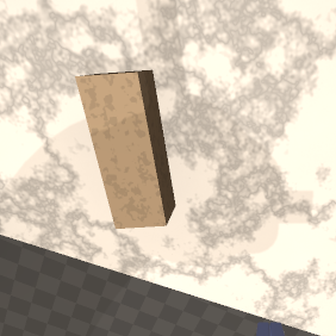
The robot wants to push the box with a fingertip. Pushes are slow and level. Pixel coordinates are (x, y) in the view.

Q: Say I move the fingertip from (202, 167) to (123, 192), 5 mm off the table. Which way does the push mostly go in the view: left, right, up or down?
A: left

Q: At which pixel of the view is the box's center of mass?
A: (133, 151)

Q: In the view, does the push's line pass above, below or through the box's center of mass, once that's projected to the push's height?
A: Below it

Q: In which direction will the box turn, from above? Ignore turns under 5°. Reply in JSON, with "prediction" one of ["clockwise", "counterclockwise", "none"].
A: {"prediction": "clockwise"}
